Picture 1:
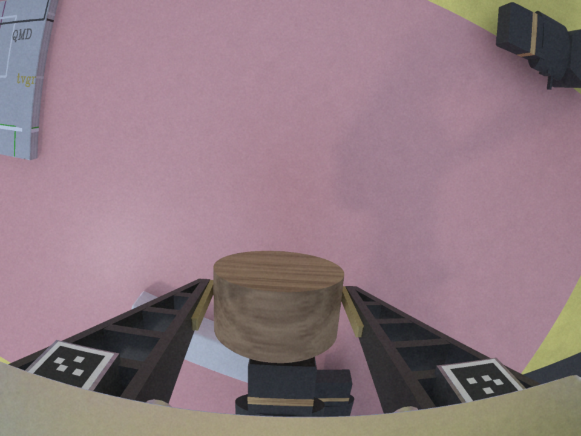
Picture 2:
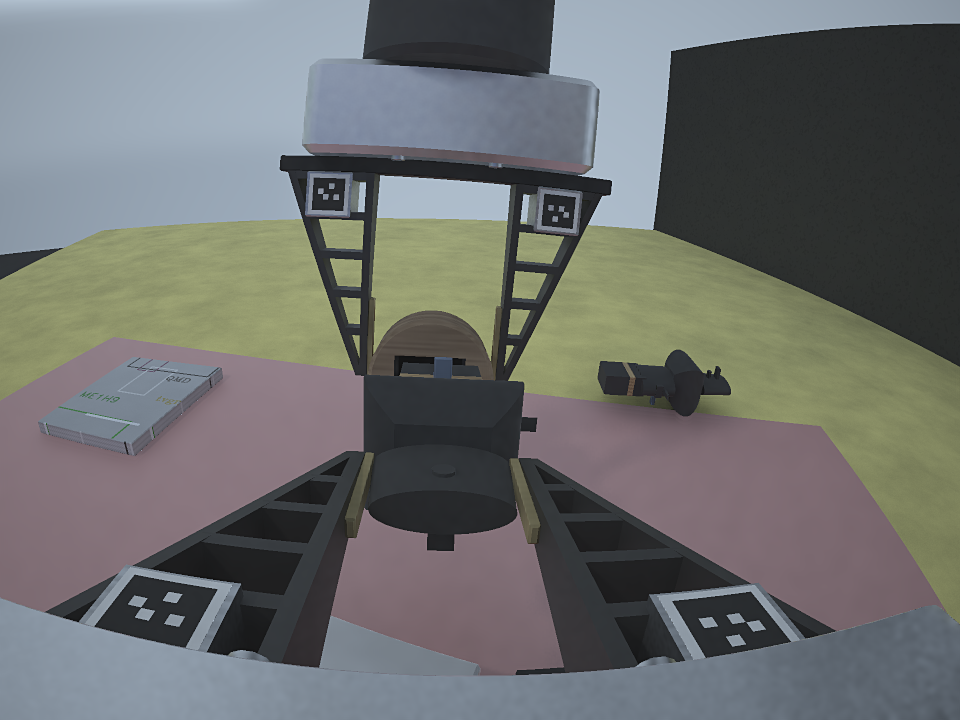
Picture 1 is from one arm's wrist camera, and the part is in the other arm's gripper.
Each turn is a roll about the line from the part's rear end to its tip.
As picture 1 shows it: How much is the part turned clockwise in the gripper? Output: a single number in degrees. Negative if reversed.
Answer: 0
